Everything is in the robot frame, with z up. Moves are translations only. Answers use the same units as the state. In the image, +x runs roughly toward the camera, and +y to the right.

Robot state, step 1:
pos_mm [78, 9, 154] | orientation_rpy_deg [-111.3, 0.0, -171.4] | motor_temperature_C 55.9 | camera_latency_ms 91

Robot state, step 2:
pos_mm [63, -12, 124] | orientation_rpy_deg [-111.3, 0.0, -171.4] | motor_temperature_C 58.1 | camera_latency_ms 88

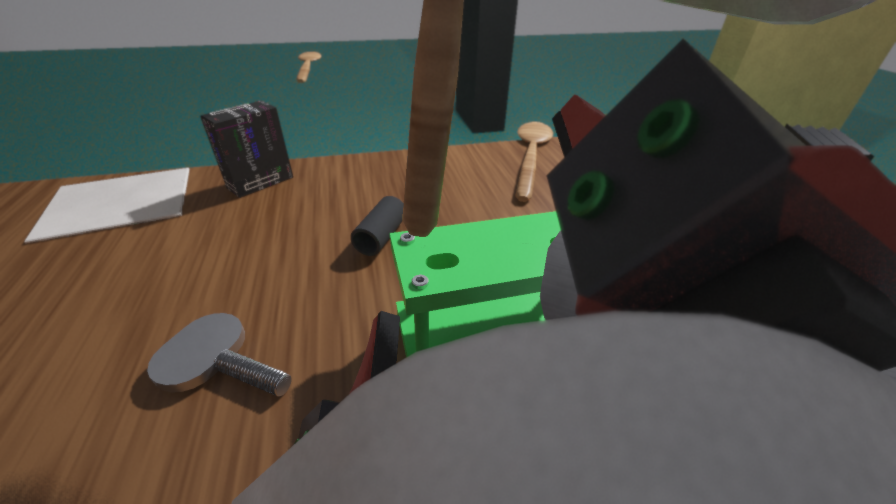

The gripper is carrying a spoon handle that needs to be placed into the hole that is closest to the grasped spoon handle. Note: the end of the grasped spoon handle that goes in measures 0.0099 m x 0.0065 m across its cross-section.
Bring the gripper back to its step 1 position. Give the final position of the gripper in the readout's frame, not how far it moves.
[78, 9, 154]
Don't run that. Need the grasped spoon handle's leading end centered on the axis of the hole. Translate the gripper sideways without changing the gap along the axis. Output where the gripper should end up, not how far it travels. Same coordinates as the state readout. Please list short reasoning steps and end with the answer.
Now at [63, -12, 124]
Move by [-8, 8, 0]
x: 63 - 8 = 55
y: -12 + 8 = -4
z: 124 + 0 = 124
Final answer: [55, -4, 124]
